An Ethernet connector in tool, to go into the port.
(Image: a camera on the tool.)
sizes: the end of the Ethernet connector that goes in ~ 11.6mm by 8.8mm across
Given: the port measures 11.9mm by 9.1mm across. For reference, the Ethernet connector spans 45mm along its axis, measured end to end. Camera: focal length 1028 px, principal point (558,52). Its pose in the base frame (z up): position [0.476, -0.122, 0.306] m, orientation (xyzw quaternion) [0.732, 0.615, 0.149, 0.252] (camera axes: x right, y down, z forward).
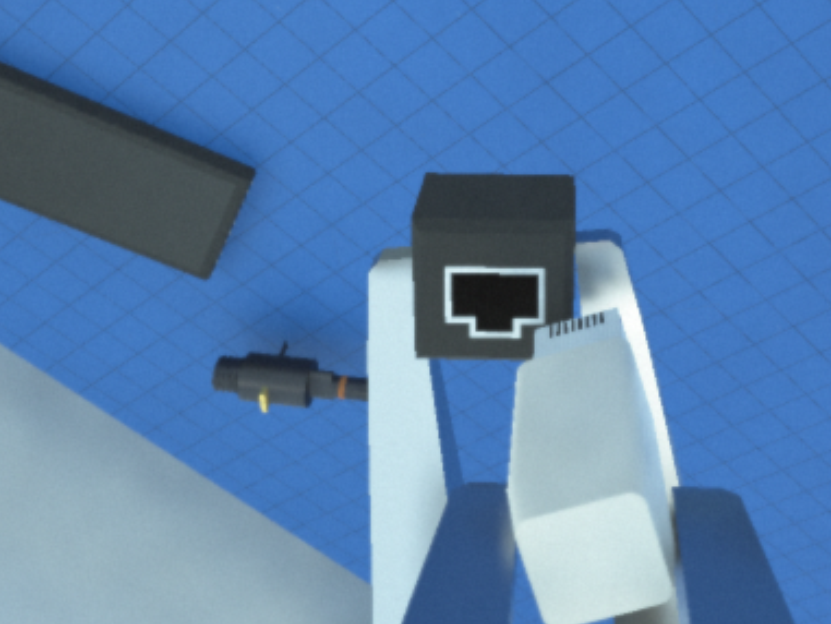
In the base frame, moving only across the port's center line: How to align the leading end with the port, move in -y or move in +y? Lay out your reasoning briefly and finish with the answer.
Move right ≈ -12.3 mm, along [0.24, 0.97, -0.07]
Move away from the camera ≈ -4.8 mm, along [0.93, -0.21, 0.29]
y: -12.3 × 0.97 + -4.8 × -0.21 = -10.9 mm
=> -y
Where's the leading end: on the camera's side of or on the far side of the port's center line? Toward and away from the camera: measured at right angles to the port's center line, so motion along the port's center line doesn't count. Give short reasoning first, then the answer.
Leading end at (583,339), port at (494,295)
Gap along the axis ≈ 2.1 mm
Pushed straight in, it lands at (582,330)
Its miss has a component of 30.8 px away from the camera
Scale that way ≈ 6.45 px/mm
Offset = 30.8 / 6.45 = 4.8 mm
=> Far side
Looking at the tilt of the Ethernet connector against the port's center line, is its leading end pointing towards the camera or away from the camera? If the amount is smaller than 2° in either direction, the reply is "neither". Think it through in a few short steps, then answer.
If it were straight, the Ethernet connector would be seen about 33° from end-on
It's seen about 26° from end-on
Its tail end leans 33 - 26 = 7° towards the camera, so its leading end points away from the camera
=> Away
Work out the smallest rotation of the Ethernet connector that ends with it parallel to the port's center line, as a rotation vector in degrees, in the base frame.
[2, 6, 0]
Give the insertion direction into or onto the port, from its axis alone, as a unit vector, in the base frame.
[0.26, -0.13, -0.96]
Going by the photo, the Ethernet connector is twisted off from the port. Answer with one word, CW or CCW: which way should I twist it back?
CW
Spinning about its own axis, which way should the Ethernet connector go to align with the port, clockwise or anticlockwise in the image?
It should go clockwise.
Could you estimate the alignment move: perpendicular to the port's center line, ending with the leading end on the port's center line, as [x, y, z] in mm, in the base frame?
[-7.4, -10.9, -0.5]
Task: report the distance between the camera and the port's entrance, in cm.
14.4 cm
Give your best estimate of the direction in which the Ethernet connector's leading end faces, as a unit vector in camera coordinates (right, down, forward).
[0.00, -0.19, 0.98]
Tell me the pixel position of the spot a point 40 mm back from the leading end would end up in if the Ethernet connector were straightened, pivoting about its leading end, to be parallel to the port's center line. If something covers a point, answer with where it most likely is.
(588,568)
